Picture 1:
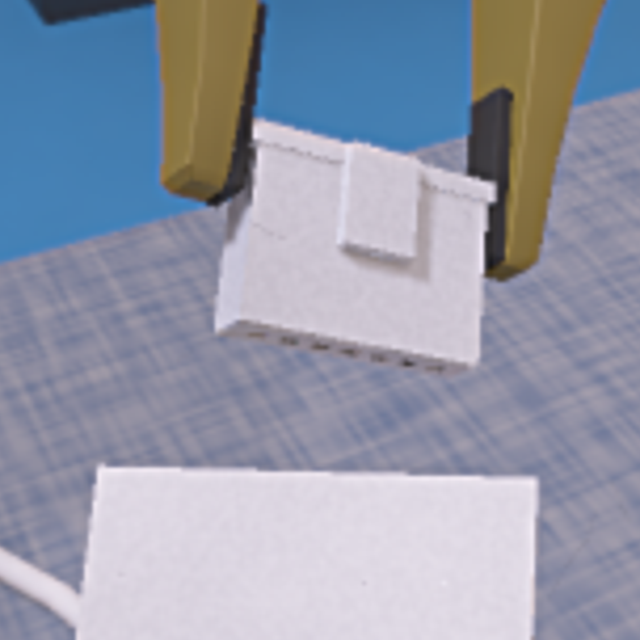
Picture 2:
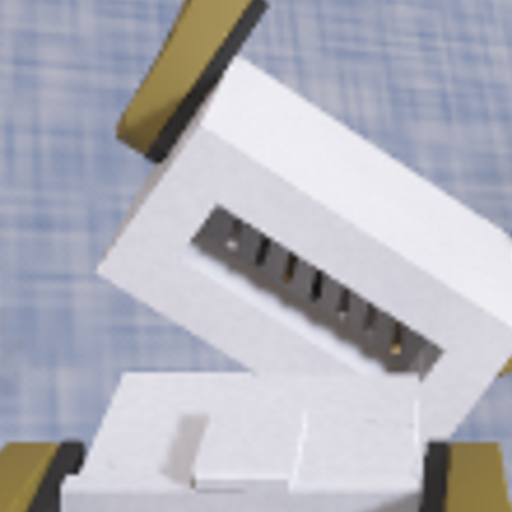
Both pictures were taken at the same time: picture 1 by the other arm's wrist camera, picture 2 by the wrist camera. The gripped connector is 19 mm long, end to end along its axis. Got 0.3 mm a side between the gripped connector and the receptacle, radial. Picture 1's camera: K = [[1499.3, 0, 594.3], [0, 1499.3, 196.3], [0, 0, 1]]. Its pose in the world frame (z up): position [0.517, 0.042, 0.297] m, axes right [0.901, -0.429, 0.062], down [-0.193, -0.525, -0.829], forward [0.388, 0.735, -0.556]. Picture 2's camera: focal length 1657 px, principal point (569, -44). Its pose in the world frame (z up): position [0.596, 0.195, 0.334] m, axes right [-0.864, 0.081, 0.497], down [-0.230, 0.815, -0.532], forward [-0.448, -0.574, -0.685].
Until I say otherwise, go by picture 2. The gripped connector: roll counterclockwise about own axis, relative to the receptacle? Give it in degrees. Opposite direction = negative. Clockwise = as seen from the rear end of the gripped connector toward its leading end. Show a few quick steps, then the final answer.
Across its leading end, its midline runs from (125, 401) to (419, 403)
Matched to the receptacle, that would run from (150, 325) to (392, 477)
So it's rolled about 34° counterclockwise
Final answer: 34
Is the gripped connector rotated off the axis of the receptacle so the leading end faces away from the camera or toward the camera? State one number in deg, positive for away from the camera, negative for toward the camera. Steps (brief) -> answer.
If it were straight, the gripped connector would be seen about 27° from end-on
It's seen about 28° from end-on
Its rear end leans 28 - 27 = 1° away from the camera, so its leading end points toward the camera
Final answer: -1
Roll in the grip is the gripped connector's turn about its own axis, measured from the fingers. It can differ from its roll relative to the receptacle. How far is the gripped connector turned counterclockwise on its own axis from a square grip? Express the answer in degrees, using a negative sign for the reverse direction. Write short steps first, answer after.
Across its leading end, its midline runs from (125, 401) to (419, 403)
Square in the fingers, that would run from (126, 404) to (419, 401)
So it's rolled about 1° clockwise
Final answer: -1
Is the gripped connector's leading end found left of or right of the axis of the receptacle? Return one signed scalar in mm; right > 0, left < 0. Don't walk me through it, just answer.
-1.6
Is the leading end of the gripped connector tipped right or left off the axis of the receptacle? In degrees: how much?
right, 1°
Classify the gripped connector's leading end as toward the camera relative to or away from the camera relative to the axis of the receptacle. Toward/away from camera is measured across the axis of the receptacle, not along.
away
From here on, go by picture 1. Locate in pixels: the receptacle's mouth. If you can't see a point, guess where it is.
(332, 487)
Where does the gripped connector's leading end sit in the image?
(350, 352)
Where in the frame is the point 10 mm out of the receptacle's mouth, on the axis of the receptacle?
(341, 372)
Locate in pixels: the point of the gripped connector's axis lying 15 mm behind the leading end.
(362, 198)
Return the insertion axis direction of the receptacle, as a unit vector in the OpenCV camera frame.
[-0.02, 0.94, -0.33]
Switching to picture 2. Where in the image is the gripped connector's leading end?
(273, 402)
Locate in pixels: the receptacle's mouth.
(313, 304)
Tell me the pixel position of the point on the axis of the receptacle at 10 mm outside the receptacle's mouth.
(304, 352)
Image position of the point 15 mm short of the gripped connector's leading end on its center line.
(249, 500)
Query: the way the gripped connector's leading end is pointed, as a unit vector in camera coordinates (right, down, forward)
[-0.06, -0.22, 0.97]
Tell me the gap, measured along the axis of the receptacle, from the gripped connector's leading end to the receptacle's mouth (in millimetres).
12.7 mm
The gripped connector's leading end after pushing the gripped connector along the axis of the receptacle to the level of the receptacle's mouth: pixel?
(287, 337)
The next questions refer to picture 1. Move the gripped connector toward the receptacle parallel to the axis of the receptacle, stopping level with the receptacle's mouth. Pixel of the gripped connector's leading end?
(339, 493)
